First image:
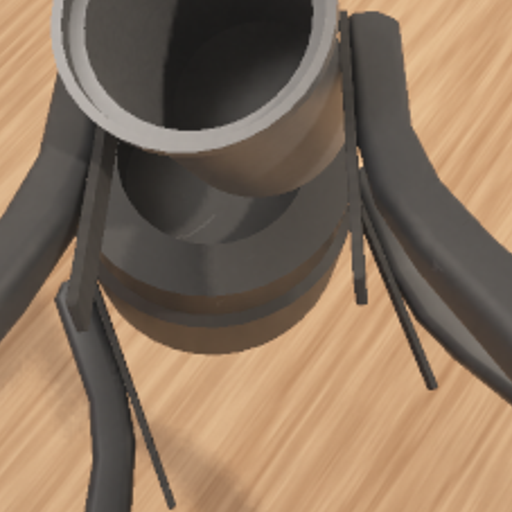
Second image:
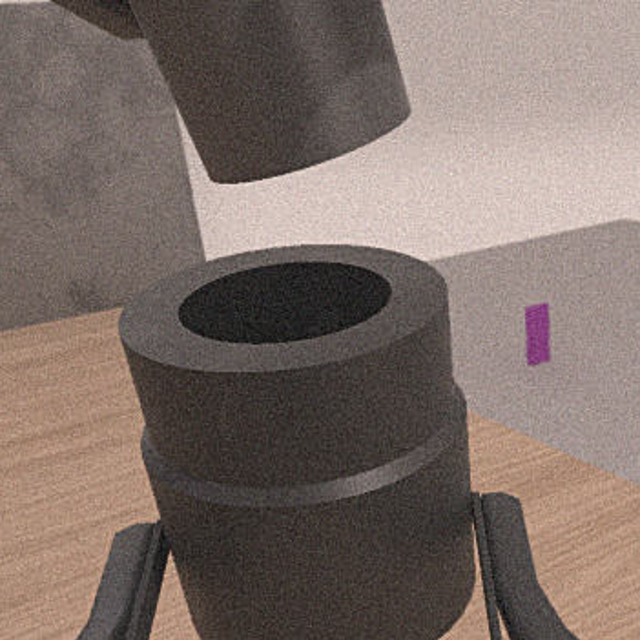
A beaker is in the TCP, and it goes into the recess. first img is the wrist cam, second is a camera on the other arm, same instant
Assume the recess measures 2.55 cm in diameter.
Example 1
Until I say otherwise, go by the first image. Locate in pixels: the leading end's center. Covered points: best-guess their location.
[260, 104]

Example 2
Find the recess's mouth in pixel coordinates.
[213, 151]

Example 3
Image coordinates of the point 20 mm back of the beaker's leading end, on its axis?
[224, 54]

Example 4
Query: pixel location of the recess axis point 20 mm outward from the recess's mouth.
[210, 100]

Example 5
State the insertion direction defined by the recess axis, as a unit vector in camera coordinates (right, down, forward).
[-0.15, 0.38, 0.91]

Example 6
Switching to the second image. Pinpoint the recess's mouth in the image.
[286, 298]

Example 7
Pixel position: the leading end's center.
[309, 141]

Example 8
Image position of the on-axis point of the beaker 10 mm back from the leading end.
[273, 41]

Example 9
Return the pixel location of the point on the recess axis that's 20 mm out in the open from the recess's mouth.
[255, 121]

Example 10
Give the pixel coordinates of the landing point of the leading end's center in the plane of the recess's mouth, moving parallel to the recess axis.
[332, 301]

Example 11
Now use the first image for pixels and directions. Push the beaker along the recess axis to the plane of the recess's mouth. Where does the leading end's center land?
[257, 149]

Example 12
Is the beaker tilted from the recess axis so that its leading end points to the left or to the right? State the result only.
Right

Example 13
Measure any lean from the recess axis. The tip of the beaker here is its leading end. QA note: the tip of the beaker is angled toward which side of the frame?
Right

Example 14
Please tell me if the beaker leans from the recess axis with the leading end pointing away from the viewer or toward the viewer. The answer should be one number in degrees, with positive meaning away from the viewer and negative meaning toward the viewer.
4.2

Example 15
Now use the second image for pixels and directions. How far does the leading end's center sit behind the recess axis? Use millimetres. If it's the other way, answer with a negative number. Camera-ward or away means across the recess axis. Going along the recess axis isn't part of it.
-2.5
